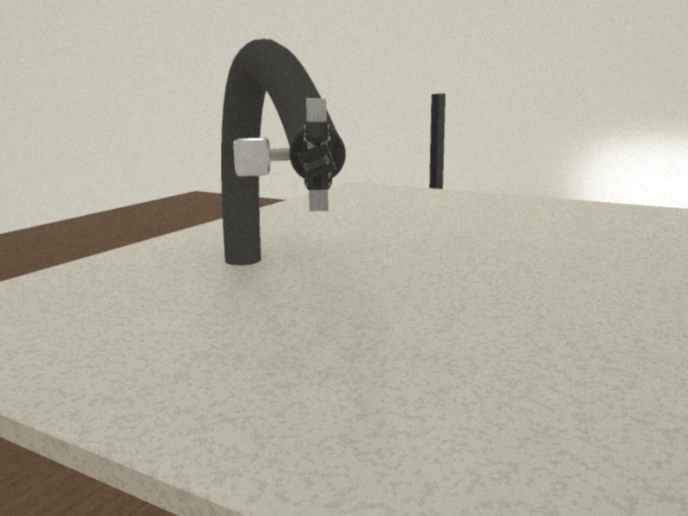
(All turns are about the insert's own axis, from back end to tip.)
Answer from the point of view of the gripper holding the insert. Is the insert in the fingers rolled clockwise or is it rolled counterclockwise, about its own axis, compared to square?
clockwise

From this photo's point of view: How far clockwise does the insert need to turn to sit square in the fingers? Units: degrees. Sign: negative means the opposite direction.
+19.3

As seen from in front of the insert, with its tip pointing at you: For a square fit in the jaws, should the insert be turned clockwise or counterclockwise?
clockwise
